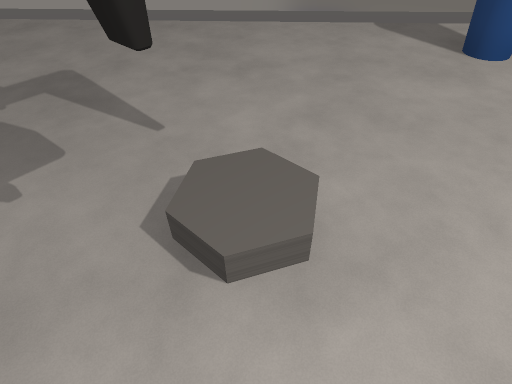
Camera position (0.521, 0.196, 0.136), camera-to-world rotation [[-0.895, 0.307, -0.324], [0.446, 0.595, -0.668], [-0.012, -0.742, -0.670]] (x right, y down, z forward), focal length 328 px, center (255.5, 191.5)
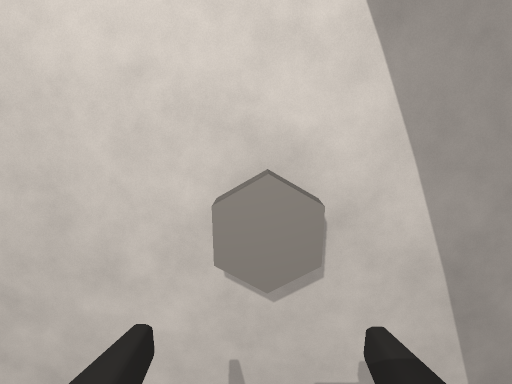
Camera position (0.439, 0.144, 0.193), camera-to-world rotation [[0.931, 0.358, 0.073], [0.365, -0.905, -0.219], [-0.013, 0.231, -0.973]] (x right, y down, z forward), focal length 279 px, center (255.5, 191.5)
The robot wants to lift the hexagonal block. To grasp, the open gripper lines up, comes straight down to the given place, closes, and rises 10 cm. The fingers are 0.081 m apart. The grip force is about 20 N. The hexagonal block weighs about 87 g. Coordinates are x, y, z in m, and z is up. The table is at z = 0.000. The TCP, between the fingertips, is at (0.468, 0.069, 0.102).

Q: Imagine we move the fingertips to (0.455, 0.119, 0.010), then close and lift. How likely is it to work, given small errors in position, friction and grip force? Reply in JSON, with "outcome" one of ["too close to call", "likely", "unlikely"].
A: {"outcome": "unlikely"}

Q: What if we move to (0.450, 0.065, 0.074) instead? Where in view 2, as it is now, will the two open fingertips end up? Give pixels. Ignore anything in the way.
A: (137, 290) and (304, 291)

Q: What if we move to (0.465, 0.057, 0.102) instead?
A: (137, 361) and (344, 363)

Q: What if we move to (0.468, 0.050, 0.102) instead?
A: (140, 377) and (342, 379)

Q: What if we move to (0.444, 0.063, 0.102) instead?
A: (89, 330) and (300, 333)

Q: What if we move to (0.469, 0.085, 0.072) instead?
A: (190, 266) and (360, 267)

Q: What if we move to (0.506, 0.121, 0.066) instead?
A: (287, 222) and (456, 223)
